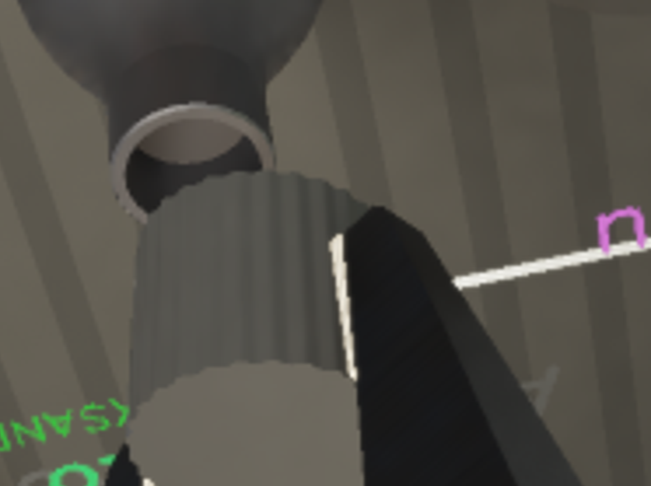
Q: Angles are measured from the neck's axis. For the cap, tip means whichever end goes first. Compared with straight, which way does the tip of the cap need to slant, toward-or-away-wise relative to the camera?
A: Away from the camera
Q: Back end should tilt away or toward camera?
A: toward
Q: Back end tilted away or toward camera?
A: away
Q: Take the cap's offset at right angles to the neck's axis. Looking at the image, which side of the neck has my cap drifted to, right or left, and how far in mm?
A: Right, 5.5 mm
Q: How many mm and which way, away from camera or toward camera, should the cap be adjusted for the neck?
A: 1.9 mm away from the camera.
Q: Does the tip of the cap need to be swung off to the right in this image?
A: No.
